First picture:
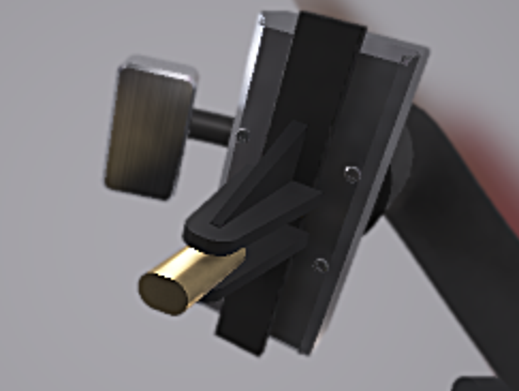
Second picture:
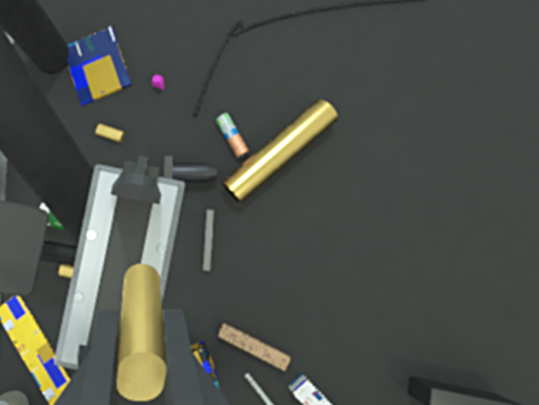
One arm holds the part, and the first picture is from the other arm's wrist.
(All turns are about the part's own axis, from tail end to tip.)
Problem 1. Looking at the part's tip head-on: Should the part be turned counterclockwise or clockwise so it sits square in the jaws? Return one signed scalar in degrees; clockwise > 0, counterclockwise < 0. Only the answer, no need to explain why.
7
